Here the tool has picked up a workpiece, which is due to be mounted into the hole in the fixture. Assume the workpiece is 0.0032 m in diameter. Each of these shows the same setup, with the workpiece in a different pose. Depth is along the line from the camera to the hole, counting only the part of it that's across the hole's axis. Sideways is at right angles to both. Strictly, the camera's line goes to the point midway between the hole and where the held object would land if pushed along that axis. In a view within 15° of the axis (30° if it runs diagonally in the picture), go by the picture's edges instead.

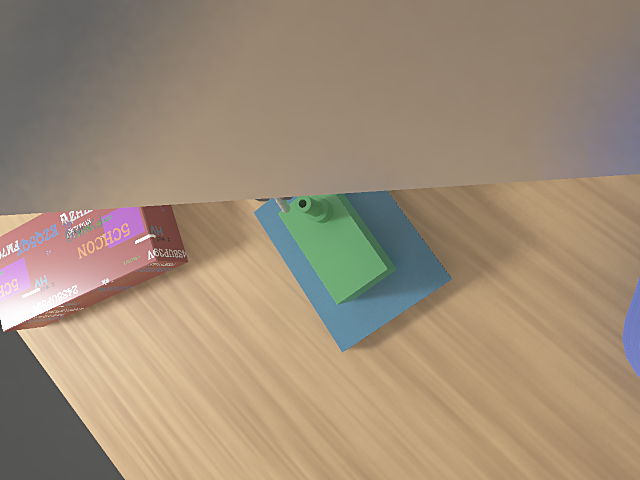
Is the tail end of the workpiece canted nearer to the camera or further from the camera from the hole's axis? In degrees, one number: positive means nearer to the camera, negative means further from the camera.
15
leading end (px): [286, 208]
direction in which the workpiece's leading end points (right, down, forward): [0.03, 0.11, 0.99]
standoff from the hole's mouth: 16.5 mm

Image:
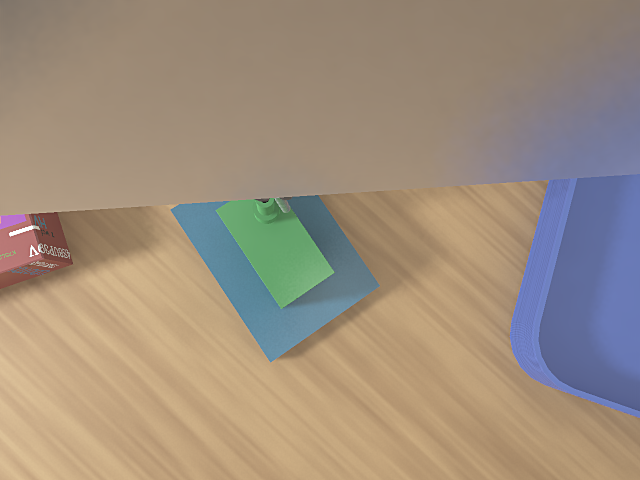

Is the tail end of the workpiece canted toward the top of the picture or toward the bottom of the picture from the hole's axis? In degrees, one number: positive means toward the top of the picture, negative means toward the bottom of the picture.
-1
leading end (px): [286, 208]
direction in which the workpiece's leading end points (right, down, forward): [0.03, 0.11, 0.99]

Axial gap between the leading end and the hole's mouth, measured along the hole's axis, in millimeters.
Hard to tell from nearly end-on: about 0 to 16 mm. A side view would settle it.

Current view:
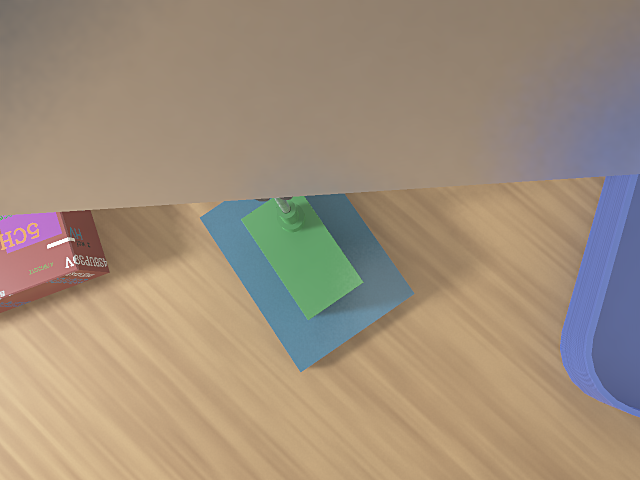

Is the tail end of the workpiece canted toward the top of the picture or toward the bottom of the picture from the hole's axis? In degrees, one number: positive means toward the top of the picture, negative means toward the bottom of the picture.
0
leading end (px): [286, 208]
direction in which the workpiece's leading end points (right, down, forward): [0.03, 0.11, 0.99]

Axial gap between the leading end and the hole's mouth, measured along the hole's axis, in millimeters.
Hard to tell from nearly end-on: about 0 to 10 mm. A side view would settle it.

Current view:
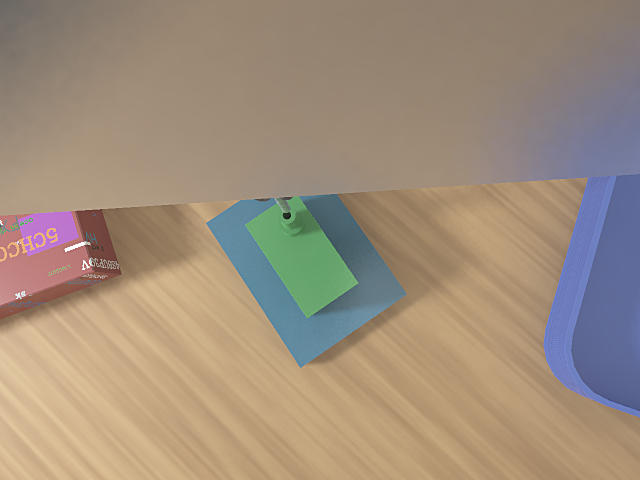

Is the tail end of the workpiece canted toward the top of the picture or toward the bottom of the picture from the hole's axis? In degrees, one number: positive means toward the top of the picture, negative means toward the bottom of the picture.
-1
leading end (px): [286, 208]
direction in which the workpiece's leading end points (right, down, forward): [0.03, 0.11, 0.99]

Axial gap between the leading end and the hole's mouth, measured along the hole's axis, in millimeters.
Hard to tell from nearly end-on: about 7 to 26 mm. A side view would settle it.

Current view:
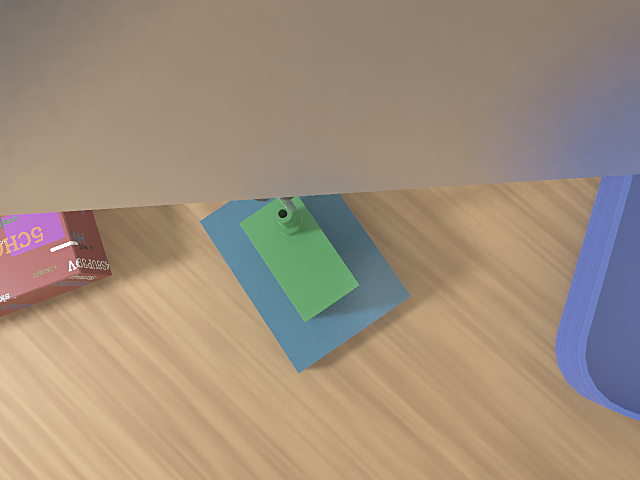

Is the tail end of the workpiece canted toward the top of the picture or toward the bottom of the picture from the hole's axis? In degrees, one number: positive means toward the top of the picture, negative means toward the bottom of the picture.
0
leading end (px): [291, 208]
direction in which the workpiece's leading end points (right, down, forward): [0.08, 0.11, 0.99]

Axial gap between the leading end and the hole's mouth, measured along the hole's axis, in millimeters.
Hard to tell from nearly end-on: about 0 to 14 mm. A side view would settle it.

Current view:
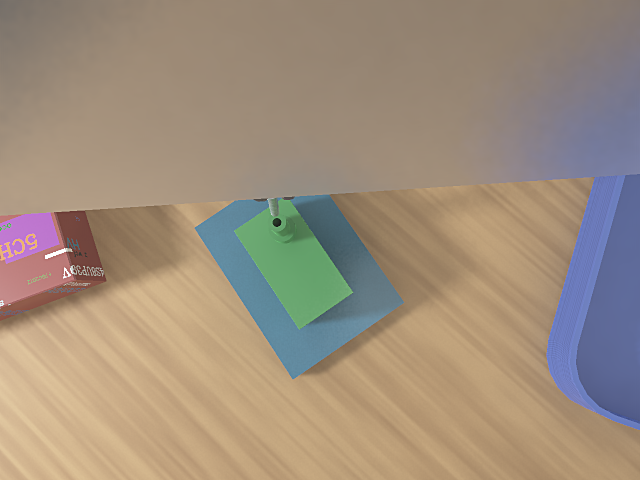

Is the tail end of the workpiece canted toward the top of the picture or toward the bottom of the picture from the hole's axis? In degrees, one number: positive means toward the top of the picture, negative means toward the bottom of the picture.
2
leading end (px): [275, 212]
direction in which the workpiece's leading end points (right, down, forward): [-0.06, 0.16, 0.99]

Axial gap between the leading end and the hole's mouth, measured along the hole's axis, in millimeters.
Hard to tell from nearly end-on: about 0 to 16 mm. A side view would settle it.

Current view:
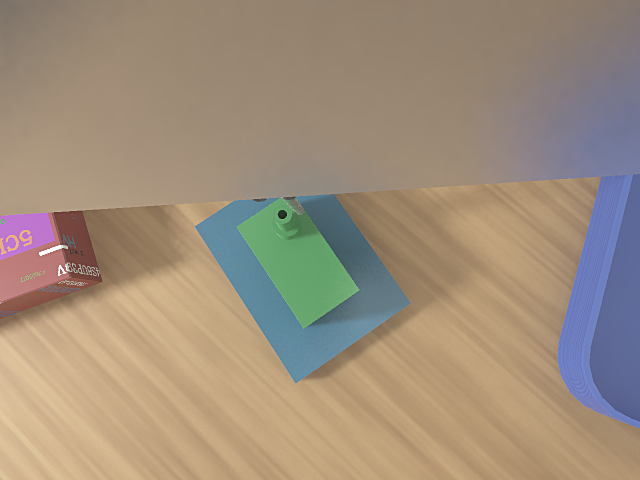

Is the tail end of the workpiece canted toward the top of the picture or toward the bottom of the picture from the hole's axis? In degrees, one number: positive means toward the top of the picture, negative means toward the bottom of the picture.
-1
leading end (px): [300, 211]
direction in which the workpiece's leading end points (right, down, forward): [0.15, 0.14, 0.98]

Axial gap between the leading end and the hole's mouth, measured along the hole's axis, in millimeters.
Hard to tell from nearly end-on: about 0 to 10 mm. A side view would settle it.

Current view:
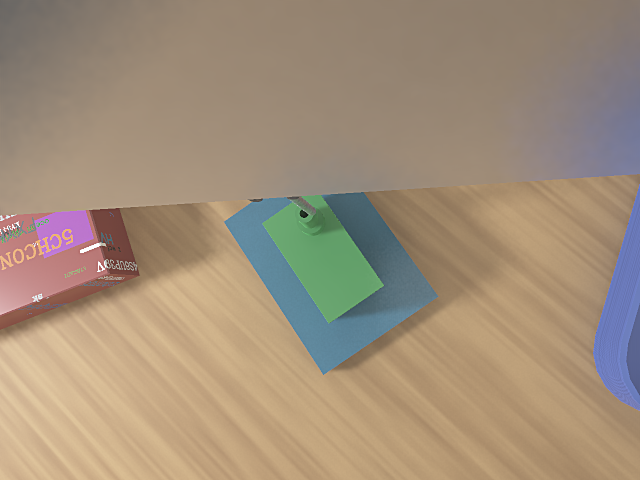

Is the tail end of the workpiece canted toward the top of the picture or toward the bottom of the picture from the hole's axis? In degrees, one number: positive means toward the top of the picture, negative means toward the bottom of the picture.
3
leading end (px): [312, 211]
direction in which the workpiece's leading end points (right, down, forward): [0.25, 0.15, 0.96]

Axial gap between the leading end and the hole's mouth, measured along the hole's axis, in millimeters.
Hard to tell from nearly end-on: about 0 to 12 mm. A side view would settle it.
